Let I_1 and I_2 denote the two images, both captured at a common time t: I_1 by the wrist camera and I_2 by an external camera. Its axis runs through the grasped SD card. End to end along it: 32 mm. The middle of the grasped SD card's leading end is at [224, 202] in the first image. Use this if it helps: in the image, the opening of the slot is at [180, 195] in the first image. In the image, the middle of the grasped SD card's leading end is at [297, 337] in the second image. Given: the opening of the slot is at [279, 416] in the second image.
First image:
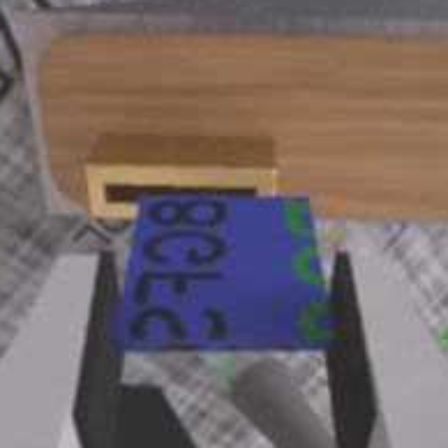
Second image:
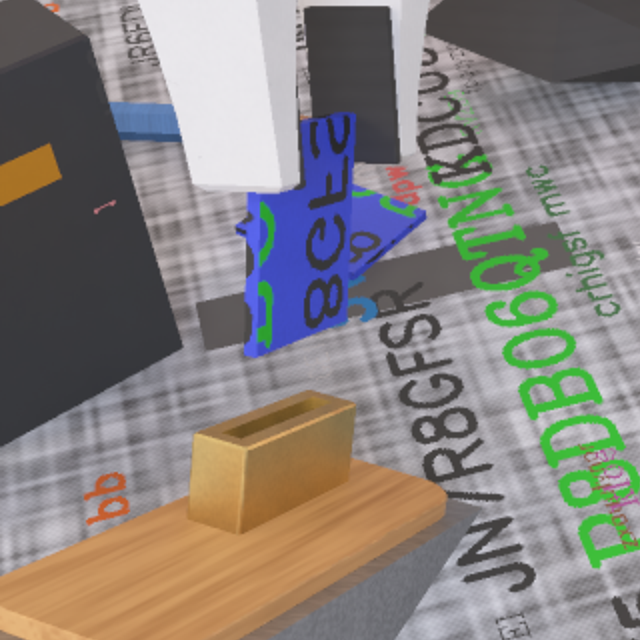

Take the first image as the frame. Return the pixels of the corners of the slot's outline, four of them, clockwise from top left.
[103, 183], [257, 187], [256, 207], [105, 203]

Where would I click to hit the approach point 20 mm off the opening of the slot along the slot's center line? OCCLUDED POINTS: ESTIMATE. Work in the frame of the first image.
[166, 257]

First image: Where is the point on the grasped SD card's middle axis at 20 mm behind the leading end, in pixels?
[224, 282]

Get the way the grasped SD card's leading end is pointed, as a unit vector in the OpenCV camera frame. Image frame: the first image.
[-0.01, -0.65, 0.76]

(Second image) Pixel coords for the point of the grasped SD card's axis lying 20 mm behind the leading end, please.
[302, 204]

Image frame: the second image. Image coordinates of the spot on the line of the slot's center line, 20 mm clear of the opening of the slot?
[290, 293]

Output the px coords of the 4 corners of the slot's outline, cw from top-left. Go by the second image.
[220, 432], [313, 396], [332, 401], [241, 438]

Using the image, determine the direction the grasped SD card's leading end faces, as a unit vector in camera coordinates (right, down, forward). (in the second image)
[-0.10, 0.94, 0.33]

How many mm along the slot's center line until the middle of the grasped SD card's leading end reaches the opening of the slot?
16.1 mm

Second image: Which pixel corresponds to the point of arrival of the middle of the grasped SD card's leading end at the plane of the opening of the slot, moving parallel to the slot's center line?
[288, 440]

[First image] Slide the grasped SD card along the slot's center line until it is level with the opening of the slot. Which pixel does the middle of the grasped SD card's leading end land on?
[229, 156]

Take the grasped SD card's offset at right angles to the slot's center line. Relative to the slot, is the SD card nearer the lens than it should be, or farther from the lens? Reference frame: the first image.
Nearer

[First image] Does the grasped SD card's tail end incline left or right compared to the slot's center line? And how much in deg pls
right, 3 degrees

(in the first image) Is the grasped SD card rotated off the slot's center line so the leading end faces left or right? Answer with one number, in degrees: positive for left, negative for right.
3

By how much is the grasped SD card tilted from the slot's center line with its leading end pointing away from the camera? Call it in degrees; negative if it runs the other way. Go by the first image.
-1

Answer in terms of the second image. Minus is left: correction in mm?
-1.7 mm

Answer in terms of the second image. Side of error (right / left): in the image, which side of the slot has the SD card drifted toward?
Right
